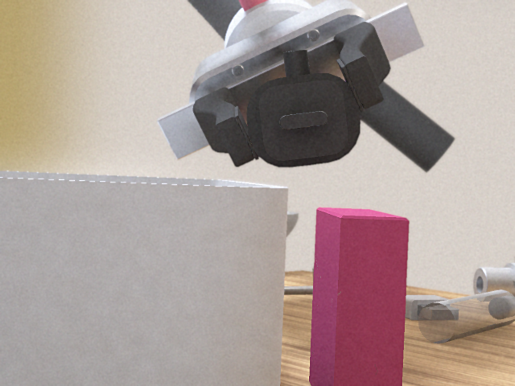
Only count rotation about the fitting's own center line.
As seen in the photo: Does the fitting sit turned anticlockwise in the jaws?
No
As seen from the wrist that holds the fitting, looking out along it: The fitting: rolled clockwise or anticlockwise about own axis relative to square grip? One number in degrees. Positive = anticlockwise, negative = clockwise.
17
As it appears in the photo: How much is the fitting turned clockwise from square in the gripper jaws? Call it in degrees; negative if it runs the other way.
17
